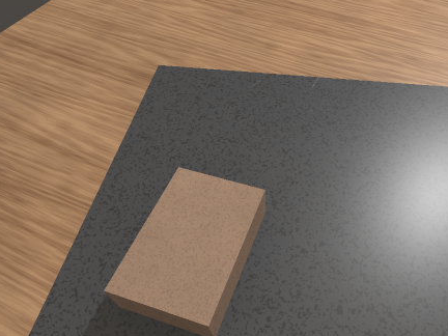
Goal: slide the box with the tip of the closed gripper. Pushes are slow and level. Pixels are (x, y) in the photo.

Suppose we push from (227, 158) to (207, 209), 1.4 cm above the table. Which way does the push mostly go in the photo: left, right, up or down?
down

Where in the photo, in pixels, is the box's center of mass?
(195, 245)

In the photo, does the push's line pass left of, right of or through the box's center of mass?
Through it

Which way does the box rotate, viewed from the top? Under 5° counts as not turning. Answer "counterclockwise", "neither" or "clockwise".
neither
